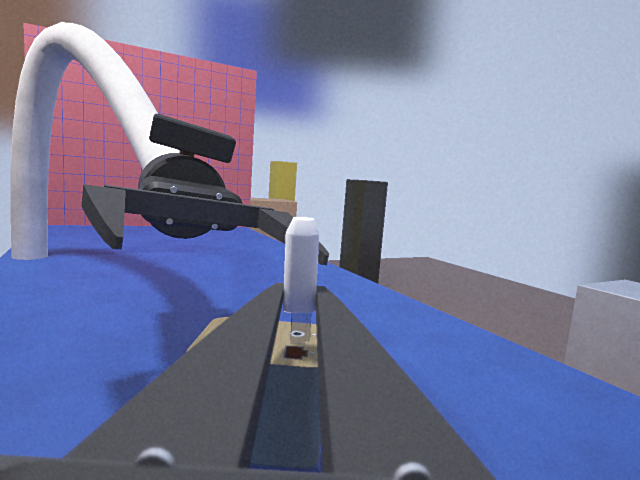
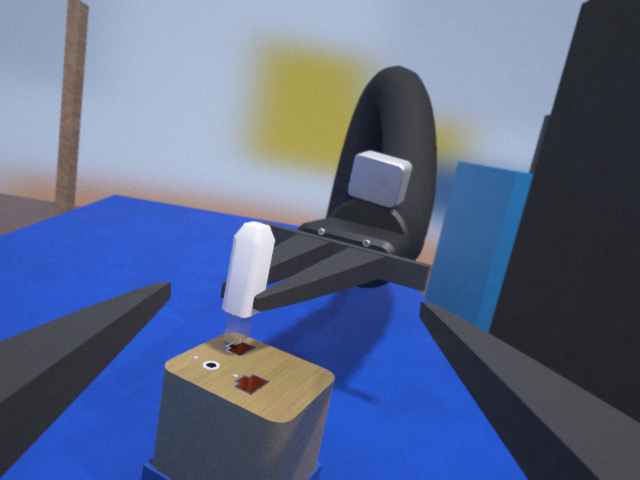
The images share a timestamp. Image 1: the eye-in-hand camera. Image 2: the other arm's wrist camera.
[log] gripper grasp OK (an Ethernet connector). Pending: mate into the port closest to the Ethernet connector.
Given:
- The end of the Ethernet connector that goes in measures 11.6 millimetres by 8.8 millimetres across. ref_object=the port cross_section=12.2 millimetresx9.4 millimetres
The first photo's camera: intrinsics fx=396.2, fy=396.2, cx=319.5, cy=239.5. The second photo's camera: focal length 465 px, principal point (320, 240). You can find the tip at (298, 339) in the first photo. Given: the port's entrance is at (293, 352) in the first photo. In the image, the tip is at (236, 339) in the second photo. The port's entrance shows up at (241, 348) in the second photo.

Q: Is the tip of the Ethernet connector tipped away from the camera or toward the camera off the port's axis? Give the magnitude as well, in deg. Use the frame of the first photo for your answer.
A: 0°

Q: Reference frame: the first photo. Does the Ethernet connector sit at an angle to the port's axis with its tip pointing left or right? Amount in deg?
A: right, 1°

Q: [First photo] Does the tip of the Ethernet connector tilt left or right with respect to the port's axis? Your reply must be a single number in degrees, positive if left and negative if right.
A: -1

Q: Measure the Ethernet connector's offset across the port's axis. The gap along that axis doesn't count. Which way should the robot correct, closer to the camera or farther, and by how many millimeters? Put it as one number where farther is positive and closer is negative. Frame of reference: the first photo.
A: -3 mm

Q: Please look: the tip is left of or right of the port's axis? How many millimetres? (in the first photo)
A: right, 2 mm

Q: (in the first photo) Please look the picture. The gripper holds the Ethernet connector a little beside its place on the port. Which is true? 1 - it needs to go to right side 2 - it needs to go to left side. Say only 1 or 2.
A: 2
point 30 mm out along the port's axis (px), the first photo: (297, 288)
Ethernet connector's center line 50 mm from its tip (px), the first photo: (302, 230)
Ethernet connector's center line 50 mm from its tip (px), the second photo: (255, 237)
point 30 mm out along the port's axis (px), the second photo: (250, 289)
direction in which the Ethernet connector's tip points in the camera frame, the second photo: [-0.20, 0.95, 0.22]
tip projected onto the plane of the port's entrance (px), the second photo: (235, 349)
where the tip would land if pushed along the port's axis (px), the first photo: (297, 350)
